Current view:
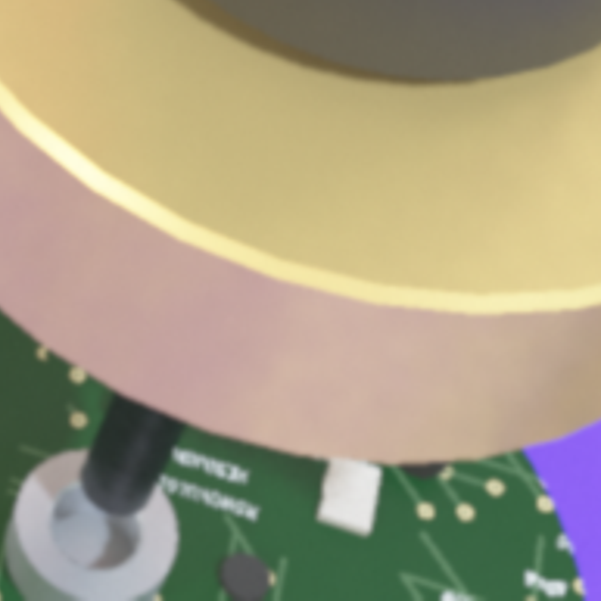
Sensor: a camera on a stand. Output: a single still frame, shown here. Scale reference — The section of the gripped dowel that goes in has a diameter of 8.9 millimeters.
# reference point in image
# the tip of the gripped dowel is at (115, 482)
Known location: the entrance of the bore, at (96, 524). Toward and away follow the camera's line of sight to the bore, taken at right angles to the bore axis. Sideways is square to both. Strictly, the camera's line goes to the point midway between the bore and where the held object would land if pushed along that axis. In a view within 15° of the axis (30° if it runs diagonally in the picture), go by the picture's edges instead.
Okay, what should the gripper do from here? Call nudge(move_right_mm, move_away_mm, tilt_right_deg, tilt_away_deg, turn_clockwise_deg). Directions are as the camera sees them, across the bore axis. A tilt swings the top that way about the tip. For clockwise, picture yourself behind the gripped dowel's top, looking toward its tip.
nudge(-0.3, -2.4, -2, -4, 0)
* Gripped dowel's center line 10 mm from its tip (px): (134, 442)
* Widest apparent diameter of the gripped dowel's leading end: 76 px
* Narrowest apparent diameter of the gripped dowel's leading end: 63 px
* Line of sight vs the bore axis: 27°
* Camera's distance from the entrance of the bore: 30.7 cm

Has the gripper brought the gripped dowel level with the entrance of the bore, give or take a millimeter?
No
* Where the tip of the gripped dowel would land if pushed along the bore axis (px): (105, 509)
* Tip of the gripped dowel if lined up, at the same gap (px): (106, 498)
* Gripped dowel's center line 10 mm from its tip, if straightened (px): (130, 445)
